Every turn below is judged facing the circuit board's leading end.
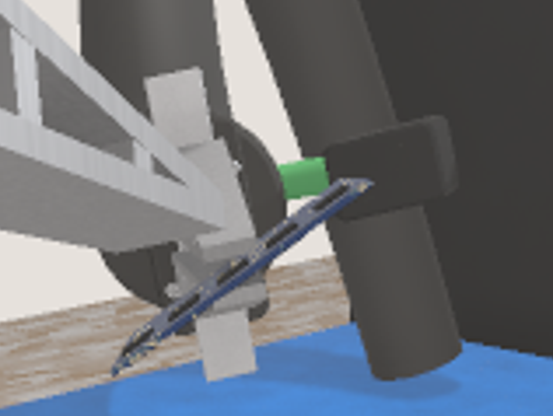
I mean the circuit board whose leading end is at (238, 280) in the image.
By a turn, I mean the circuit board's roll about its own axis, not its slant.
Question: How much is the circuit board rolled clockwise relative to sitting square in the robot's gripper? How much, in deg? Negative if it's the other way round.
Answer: -25
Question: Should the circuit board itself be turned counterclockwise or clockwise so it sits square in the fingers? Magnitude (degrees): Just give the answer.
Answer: Clockwise, 25 degrees
